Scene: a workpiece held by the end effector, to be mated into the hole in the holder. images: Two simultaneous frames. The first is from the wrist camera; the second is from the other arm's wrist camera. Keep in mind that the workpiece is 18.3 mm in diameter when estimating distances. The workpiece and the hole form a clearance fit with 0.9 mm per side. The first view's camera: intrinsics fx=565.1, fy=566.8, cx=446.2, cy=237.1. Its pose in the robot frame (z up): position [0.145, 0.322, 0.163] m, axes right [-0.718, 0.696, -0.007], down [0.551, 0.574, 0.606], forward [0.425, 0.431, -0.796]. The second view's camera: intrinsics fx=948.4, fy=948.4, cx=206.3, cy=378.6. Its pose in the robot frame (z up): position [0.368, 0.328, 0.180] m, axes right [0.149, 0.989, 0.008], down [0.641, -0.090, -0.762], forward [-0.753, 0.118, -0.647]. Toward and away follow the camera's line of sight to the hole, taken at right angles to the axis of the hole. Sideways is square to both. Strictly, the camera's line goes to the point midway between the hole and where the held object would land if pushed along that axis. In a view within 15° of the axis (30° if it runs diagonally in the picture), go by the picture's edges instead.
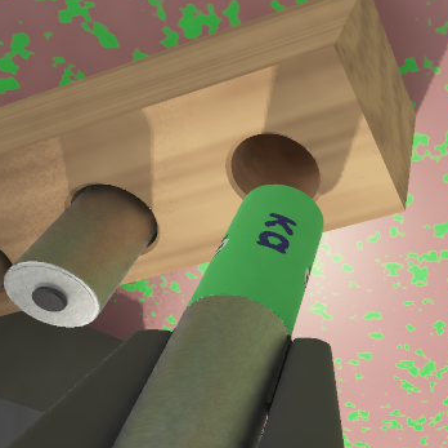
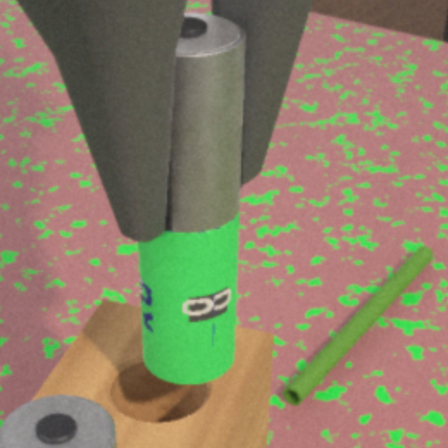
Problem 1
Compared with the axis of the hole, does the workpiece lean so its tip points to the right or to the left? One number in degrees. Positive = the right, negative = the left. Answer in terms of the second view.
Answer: 0

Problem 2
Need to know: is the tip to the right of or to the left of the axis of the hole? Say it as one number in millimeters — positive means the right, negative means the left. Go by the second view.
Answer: 6.2

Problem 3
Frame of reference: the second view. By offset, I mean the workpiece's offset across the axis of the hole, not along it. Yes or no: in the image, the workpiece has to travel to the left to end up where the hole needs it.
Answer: Yes

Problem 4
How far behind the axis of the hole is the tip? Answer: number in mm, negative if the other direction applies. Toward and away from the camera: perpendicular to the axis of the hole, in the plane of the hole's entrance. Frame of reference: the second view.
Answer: -1.2

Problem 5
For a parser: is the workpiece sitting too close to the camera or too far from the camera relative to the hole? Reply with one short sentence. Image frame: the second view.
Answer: It is too close to the camera.

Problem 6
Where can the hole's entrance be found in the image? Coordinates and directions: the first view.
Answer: (275, 175)

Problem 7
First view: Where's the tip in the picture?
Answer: (282, 218)

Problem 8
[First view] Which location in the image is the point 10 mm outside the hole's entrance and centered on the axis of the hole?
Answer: (263, 199)

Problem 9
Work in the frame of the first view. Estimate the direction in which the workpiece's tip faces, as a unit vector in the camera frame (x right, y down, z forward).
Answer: [0.01, -0.61, 0.80]

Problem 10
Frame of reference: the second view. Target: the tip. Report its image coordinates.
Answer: (188, 356)

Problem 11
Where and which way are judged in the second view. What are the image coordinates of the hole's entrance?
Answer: (158, 386)

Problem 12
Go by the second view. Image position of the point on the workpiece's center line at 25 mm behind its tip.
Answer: (188, 249)

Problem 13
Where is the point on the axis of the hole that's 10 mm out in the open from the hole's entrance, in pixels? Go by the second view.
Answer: (157, 348)

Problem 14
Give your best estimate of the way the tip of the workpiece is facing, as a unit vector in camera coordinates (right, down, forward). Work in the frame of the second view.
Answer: [-0.01, 0.76, 0.65]

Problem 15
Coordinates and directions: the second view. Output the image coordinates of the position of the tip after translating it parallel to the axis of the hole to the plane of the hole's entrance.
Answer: (189, 389)

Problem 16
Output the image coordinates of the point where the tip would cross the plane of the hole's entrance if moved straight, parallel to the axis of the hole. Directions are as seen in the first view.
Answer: (291, 196)

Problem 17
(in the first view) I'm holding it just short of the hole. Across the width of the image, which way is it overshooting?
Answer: To the right.

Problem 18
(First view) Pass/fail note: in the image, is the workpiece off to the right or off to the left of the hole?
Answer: Off to the right
